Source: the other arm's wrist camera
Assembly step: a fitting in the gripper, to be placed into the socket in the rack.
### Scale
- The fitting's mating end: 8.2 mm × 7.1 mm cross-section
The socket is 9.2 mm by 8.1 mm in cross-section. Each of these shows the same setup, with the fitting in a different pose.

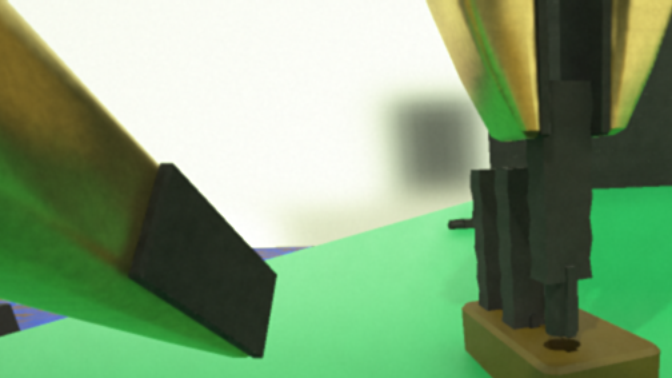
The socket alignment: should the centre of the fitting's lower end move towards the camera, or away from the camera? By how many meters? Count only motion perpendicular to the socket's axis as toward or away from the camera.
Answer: 0.0000 m
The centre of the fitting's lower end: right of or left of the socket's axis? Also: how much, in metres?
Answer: 0.0000 m
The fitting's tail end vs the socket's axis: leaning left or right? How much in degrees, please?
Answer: 0°
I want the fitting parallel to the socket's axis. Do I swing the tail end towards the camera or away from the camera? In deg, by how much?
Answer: 0°

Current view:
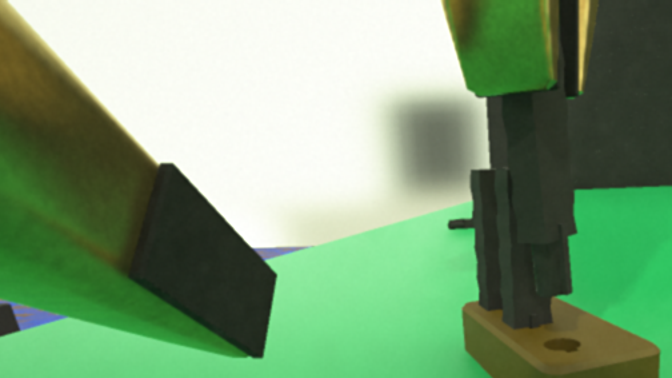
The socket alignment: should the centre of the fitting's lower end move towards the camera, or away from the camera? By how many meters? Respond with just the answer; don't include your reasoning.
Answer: 0.0036 m towards
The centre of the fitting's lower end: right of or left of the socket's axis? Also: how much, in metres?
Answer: 0.0017 m left
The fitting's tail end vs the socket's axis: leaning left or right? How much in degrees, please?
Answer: 4° left
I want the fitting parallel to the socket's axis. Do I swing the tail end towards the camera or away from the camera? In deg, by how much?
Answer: 2° away

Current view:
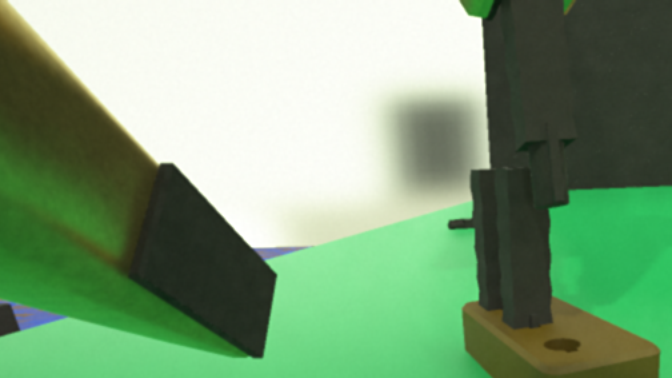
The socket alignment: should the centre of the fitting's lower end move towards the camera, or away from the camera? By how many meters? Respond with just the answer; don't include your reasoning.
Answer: 0.0009 m towards
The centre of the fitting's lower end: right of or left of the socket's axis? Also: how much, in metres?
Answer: 0.0015 m left
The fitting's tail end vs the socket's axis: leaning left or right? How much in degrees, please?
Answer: 5° left
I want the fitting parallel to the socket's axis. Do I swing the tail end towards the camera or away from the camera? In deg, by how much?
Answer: 11° towards

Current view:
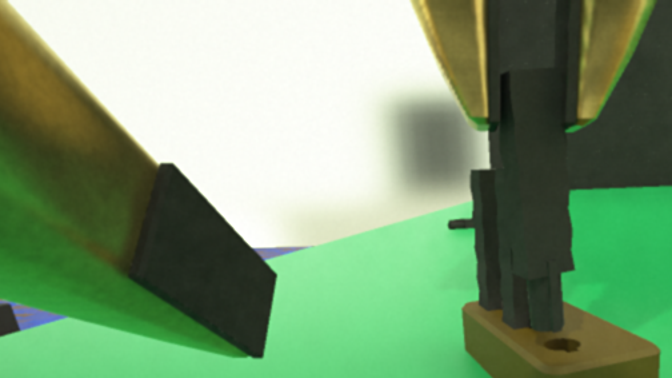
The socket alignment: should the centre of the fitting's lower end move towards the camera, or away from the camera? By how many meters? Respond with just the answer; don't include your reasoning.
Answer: 0.0017 m away
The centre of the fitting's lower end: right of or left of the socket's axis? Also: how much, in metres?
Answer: 0.0029 m left
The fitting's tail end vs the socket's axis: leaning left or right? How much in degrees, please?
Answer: 3° left
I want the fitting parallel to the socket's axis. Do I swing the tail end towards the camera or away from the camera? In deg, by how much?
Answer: 2° away

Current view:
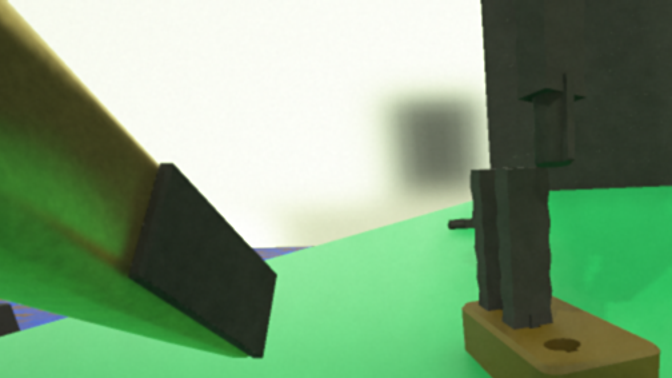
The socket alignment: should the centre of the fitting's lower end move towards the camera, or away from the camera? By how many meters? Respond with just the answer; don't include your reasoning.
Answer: 0.0026 m away
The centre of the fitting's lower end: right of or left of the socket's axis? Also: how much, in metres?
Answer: 0.0010 m left
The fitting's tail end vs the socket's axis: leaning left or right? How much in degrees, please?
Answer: 0°
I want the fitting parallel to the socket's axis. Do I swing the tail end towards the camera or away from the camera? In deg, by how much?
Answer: 10° towards

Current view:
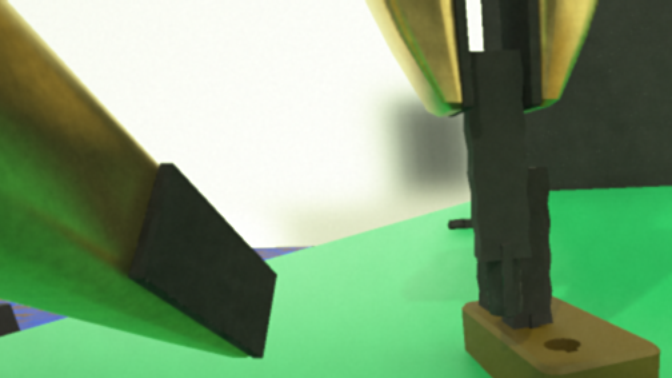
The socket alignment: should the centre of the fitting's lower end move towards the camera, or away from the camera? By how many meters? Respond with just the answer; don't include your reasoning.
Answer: 0.0010 m away
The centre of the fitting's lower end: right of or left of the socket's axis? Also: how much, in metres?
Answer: 0.0117 m left
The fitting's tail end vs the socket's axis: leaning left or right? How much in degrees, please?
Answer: 1° left
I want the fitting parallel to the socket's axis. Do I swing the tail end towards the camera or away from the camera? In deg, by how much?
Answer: 1° away

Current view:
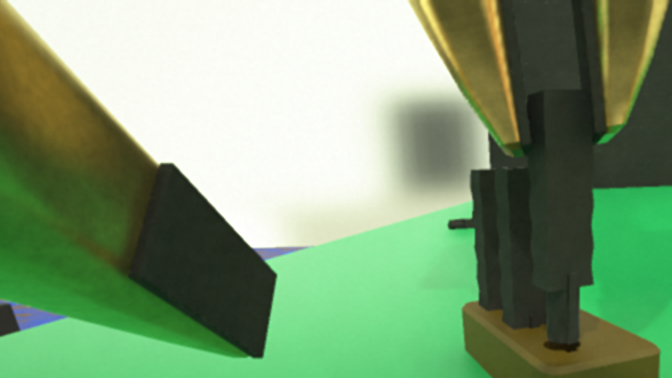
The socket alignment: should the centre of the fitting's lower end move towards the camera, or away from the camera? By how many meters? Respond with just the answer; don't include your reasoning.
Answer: 0.0002 m towards
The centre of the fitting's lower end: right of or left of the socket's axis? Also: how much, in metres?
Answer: 0.0003 m right
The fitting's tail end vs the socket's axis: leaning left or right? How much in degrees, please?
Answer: 0°
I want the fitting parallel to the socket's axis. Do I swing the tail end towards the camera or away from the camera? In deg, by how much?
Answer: 0°
